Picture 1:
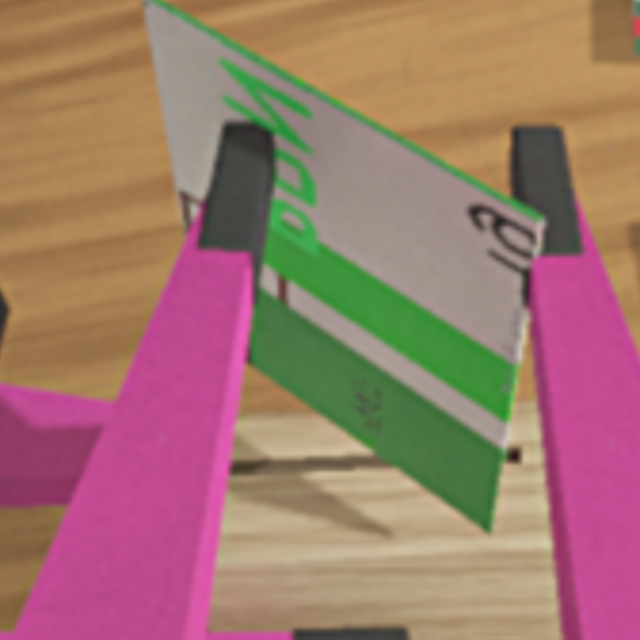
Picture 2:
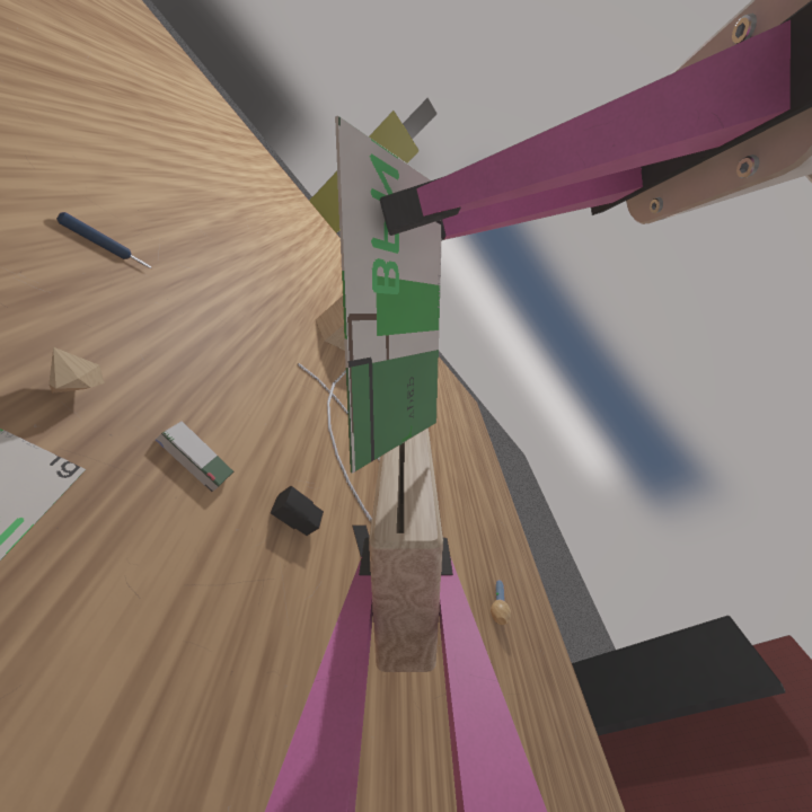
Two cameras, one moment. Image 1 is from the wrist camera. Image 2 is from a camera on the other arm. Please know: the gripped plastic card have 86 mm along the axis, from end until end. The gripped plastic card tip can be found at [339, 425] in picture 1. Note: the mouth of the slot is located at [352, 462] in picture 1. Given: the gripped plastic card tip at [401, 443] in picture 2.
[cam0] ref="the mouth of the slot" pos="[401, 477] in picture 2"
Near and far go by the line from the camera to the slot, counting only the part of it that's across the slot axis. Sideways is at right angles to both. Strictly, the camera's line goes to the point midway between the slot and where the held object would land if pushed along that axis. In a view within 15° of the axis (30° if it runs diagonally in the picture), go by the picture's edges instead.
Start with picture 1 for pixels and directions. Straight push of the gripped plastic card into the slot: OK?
Not yet. Tilt the gripped plastic card's back end 7° left and 3° away from the camera, pivoting on its tip. Twist it 31° counterclockwise, as seen from its back end. Then guide it straight in.

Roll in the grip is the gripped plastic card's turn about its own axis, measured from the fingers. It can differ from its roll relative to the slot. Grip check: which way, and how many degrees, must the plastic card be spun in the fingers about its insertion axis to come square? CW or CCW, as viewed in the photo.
CCW 31°

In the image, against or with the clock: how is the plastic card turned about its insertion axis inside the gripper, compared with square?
with the clock

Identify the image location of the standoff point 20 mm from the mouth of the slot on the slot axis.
[333, 408]

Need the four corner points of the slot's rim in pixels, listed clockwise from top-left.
[188, 462], [520, 446], [521, 462], [186, 478]

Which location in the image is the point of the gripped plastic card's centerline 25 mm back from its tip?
[336, 350]

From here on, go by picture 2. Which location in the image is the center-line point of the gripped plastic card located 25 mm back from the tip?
[401, 372]

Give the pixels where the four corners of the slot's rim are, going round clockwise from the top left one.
[399, 441], [404, 441], [404, 532], [396, 532]

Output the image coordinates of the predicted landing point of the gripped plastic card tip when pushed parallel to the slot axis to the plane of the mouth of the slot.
[401, 477]

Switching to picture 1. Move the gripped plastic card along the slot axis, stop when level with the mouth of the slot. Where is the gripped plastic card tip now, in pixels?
[352, 463]
